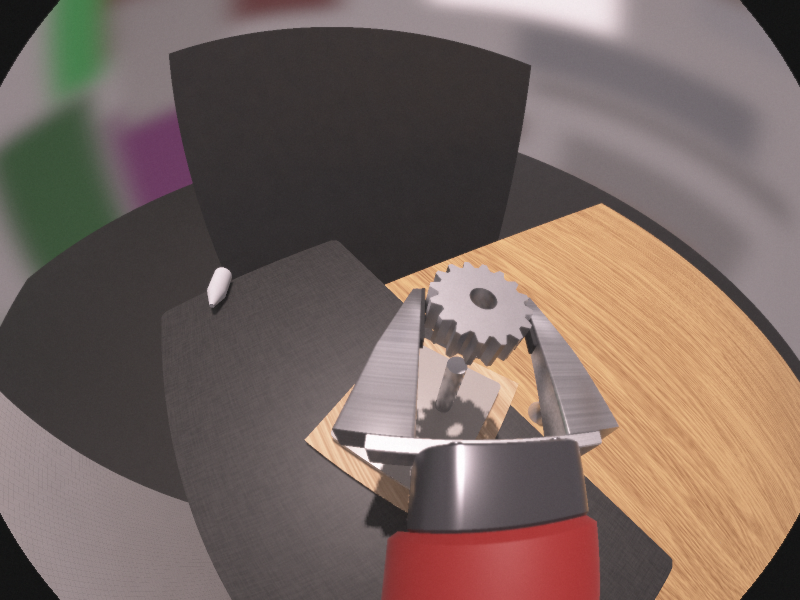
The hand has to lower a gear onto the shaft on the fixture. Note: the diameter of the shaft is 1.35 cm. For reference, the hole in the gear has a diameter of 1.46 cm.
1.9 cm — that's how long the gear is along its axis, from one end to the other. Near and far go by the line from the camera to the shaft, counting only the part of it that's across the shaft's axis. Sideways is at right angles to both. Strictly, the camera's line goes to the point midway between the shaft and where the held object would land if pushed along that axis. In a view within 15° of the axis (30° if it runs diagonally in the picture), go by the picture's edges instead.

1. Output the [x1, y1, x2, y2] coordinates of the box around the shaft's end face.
[446, 356, 467, 373]
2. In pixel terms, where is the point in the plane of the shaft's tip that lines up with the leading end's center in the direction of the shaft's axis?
(459, 362)
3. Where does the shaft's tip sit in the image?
(457, 365)
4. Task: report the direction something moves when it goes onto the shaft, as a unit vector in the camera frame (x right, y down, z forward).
[-0.03, 0.72, 0.69]
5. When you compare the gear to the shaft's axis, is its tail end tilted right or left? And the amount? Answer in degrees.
right, 6°
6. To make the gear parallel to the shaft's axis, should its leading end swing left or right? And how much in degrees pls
right, 6°
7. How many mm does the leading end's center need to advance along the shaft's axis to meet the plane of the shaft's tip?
38.5 mm
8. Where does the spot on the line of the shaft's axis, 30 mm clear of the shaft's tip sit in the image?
(467, 335)
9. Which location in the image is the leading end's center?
(472, 322)
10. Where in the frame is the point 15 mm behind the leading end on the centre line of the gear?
(481, 303)
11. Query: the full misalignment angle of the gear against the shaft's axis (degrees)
6°
